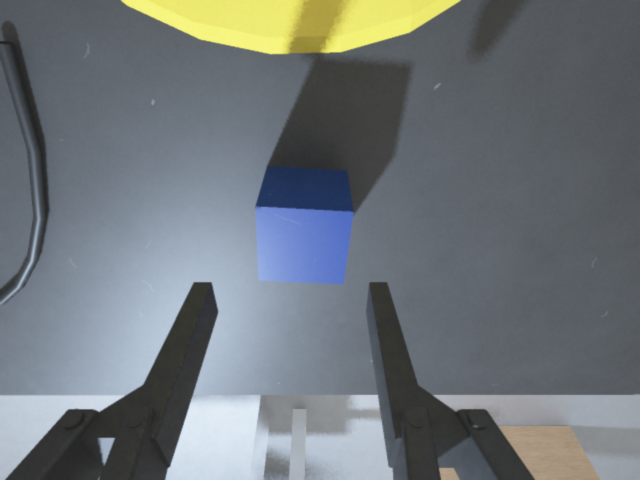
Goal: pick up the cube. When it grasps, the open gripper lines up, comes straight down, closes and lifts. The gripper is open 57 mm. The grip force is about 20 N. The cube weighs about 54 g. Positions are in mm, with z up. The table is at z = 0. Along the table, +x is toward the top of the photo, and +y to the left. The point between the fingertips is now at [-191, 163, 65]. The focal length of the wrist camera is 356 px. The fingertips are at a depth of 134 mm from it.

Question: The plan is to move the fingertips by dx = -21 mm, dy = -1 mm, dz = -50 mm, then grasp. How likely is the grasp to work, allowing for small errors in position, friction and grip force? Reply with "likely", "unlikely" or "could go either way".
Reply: could go either way
